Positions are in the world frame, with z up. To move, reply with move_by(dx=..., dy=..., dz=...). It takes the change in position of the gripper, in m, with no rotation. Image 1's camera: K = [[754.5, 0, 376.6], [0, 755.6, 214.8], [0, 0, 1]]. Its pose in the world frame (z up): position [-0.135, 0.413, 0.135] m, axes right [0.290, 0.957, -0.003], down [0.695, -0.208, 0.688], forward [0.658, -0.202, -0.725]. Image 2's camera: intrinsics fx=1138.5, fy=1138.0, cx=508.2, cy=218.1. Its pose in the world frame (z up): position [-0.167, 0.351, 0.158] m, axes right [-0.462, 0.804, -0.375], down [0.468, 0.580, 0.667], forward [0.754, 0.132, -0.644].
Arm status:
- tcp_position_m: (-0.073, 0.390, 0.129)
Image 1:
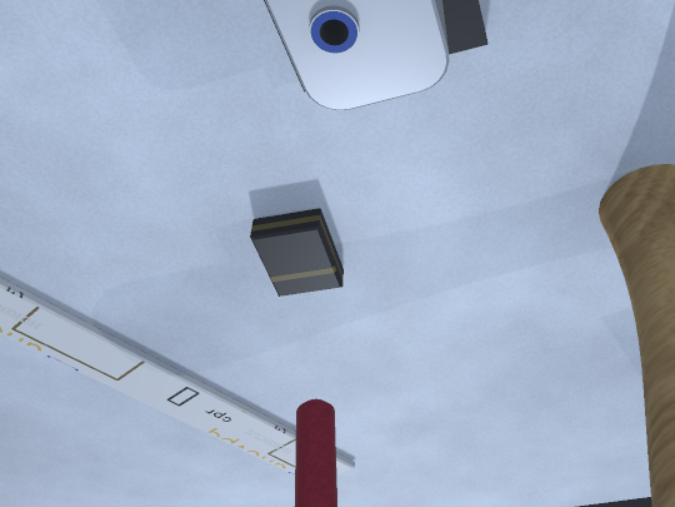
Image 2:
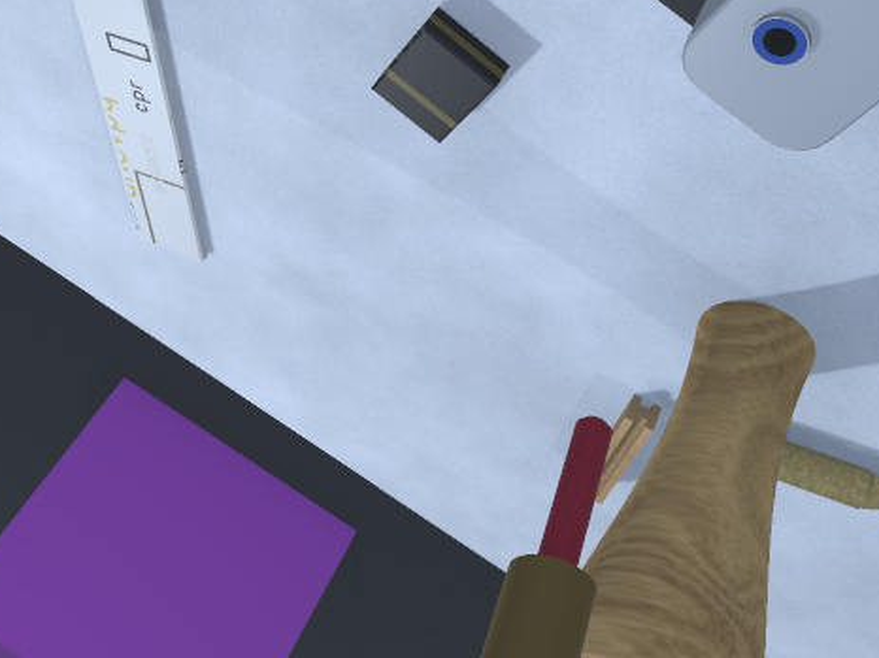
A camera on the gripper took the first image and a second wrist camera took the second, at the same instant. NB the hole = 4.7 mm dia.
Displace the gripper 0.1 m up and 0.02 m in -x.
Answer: move_by(dx=-0.020, dy=0.000, dz=0.100)
